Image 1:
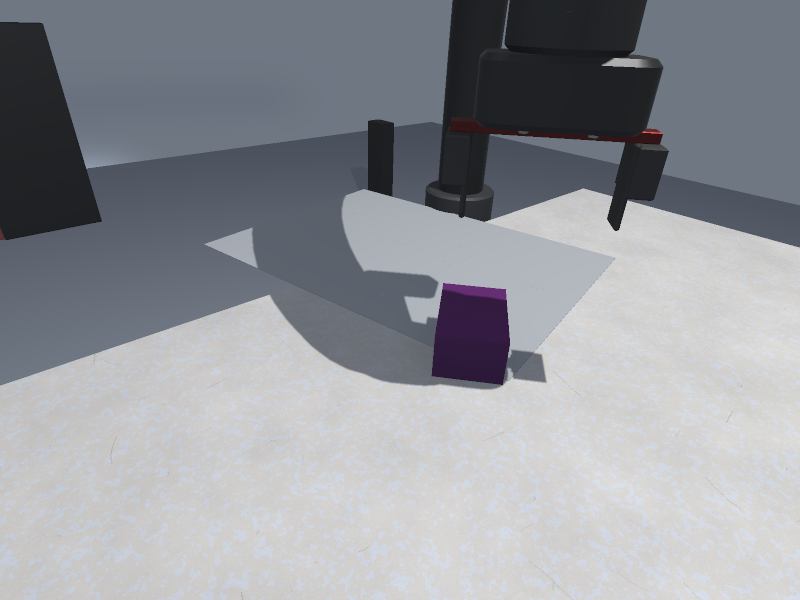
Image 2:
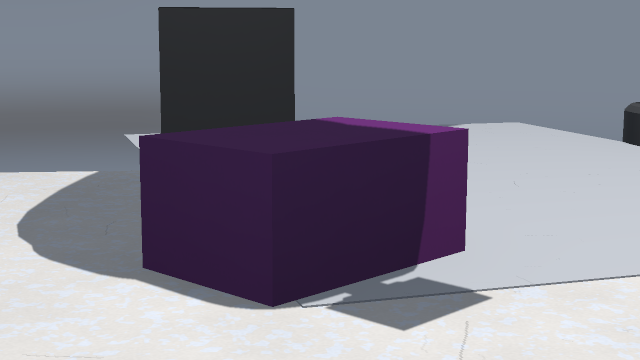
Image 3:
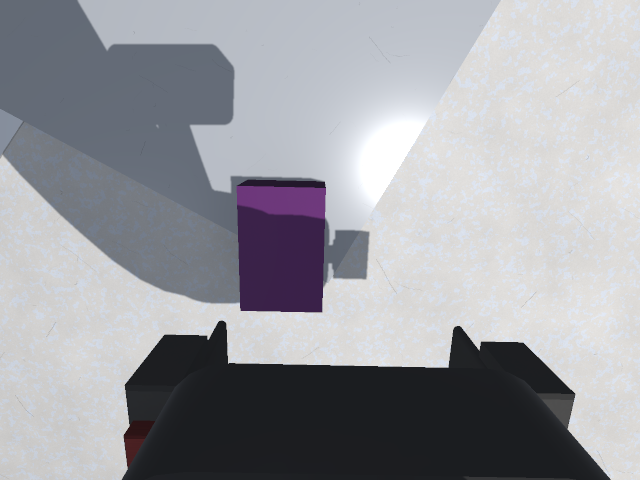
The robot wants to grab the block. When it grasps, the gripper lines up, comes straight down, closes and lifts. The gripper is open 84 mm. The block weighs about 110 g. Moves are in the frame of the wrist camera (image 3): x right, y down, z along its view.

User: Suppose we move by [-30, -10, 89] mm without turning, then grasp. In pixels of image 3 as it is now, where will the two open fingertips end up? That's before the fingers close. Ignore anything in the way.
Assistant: [214, 286] and [351, 289]

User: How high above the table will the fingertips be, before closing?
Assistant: 20 mm

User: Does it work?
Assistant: Yes.

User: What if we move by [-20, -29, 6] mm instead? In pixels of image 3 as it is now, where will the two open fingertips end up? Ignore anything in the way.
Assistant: [179, 264] and [393, 269]

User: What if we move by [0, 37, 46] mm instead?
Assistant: [250, 391] and [418, 395]

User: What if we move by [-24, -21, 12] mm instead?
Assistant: [176, 282] and [381, 287]

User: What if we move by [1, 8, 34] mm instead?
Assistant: [248, 341] and [428, 345]

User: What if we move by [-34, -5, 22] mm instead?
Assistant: [161, 318] and [354, 322]

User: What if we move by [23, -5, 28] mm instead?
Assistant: [293, 315] and [479, 319]

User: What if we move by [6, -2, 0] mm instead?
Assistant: [244, 336] and [466, 341]
